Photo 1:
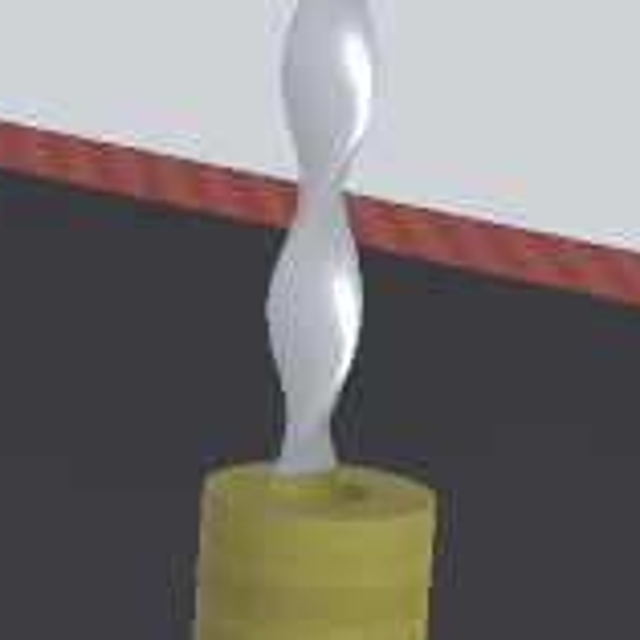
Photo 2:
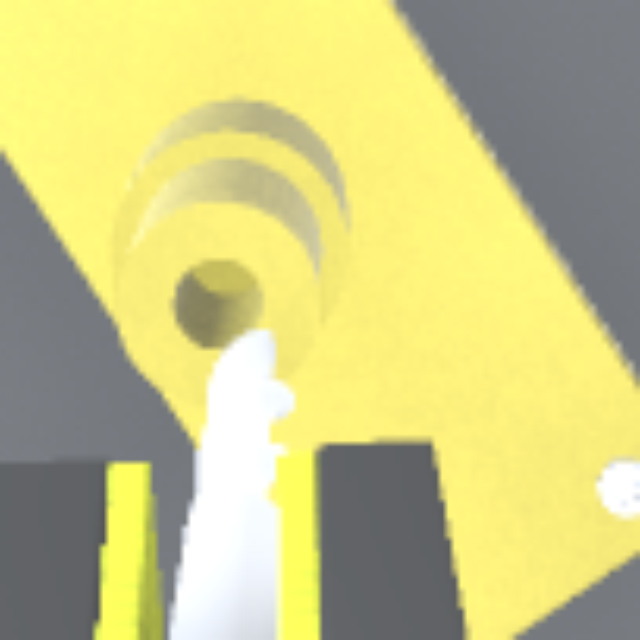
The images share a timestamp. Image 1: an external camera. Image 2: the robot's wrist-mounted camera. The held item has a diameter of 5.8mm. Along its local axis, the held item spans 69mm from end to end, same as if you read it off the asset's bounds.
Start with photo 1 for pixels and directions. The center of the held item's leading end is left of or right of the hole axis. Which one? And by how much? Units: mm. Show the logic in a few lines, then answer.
Leading end at (305, 467), hole at (319, 490)
Gap along the axis ≈ 0.2 mm
Pushed straight in, it lands at (304, 470)
Its miss has a component of 16.0 px left
Scale that way ≈ 16.52 px/mm
Offset = 16.0 / 16.52 = 1.0 mm
Answer: Left, 1.0 mm
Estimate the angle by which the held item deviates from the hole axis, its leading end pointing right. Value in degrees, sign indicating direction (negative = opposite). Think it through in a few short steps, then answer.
Leading end at (305, 467)
20 mm back along its center line: (324, 144)
If it were straight, that would be at (327, 144)
The difference has a component of 3.0 px left
At about 16.63 px/mm, that's 3.0 / 16.63 = 0.2 mm
Its rear end leans asin(0.2 / 20) = 1° that way, so its leading end points right
Answer: 1
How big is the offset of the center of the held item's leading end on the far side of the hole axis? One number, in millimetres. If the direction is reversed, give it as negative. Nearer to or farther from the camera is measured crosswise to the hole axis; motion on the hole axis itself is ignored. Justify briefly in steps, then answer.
Photo 1: leading end at (305, 467), hole at (319, 490)
Photo 2: leading end at (254, 368), hole at (218, 304)
Let g be the gap along the axis, d the offset away from photo 1's camera, and s the offset to the right in photo 1
s ≈ -1.0 mm
In photo 1 it looks 1.3 mm out along the axis: 0.97 g + 0.24 d = 1.3
In photo 2 it looks 3.7 mm out along the axis: 0.22 g + 0.85 d + 0.48 s = 3.7
Solving: g = 0.1 mm, d = 4.9 mm
Answer: 4.9
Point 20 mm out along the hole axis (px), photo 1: (342, 162)
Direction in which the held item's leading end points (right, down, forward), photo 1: [-0.06, 0.98, 0.20]
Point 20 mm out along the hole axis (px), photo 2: (204, 377)
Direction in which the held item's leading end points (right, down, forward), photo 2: [-0.04, -0.01, 1.00]
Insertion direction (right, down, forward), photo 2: [-0.03, -0.01, 1.00]
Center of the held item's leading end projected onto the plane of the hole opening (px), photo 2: (254, 368)
